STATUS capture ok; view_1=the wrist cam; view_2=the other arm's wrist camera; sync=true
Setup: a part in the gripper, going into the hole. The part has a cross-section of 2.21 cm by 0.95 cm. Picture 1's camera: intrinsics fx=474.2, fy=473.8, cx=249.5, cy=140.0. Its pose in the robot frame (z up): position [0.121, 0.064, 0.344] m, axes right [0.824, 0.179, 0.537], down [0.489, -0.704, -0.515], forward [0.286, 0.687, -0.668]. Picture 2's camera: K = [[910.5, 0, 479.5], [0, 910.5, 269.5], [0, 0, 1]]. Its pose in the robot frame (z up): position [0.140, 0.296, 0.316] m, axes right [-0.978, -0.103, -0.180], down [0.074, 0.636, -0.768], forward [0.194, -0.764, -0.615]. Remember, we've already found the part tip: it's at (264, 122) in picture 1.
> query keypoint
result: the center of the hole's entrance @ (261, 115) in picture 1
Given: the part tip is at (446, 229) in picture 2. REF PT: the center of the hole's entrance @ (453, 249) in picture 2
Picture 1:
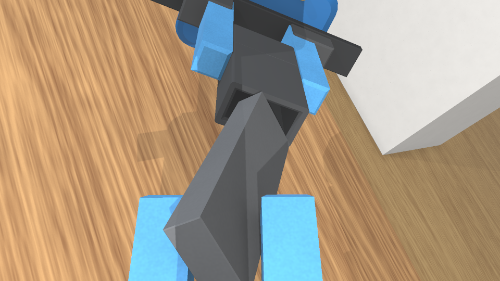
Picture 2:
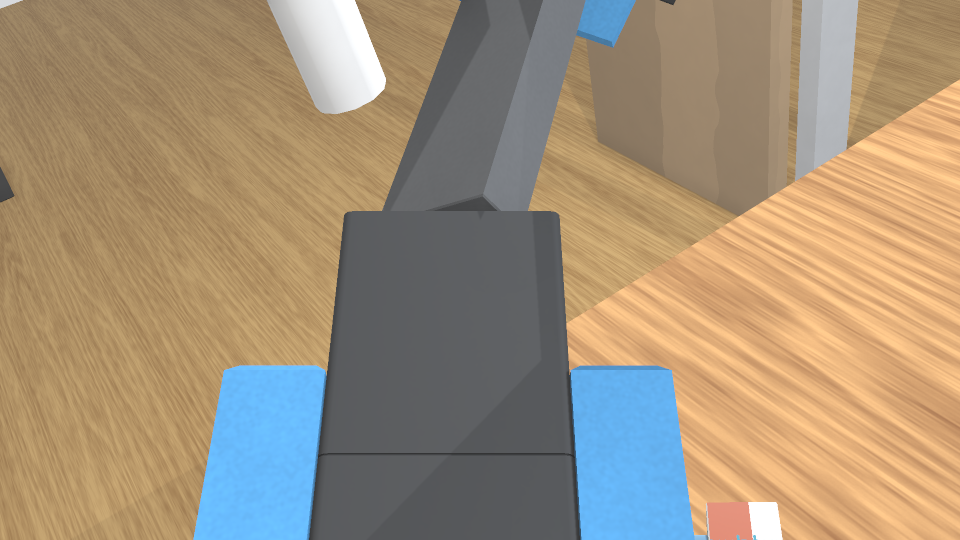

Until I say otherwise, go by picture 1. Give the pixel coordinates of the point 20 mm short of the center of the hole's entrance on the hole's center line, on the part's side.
(264, 146)

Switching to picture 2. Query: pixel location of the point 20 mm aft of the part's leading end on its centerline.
(478, 131)

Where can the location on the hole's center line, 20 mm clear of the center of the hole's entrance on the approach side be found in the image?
(455, 149)

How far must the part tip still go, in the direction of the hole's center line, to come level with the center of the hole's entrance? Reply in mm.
3.9 mm

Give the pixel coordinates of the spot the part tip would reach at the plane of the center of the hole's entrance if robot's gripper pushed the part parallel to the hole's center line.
(446, 249)

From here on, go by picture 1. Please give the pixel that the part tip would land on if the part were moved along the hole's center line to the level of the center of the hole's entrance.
(264, 117)

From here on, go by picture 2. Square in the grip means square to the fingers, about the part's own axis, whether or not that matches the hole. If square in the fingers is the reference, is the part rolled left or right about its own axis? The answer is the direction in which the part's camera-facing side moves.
right

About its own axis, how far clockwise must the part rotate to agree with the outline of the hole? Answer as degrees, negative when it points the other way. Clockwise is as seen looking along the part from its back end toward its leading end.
-39

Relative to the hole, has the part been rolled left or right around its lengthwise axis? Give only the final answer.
left

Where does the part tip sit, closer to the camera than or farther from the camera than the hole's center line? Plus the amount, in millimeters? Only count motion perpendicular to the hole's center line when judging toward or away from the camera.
0.2 mm farther

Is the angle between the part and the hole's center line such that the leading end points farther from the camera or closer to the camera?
farther

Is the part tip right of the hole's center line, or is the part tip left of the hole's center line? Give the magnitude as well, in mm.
1.0 mm left
